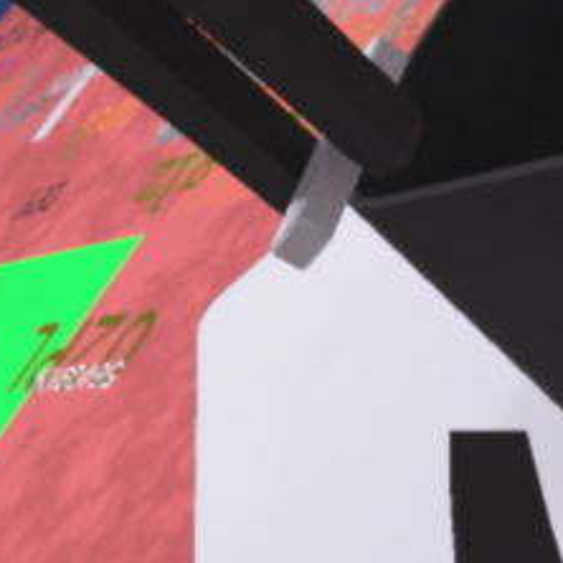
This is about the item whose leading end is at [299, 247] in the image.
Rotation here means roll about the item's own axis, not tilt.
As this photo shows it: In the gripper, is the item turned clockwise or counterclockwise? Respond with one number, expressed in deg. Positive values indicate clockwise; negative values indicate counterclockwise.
-18
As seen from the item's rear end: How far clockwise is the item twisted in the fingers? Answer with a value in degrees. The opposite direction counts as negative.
18
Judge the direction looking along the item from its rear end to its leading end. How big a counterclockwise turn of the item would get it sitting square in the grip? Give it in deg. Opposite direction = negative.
18
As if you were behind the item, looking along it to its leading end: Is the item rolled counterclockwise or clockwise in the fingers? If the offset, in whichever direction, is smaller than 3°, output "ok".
clockwise
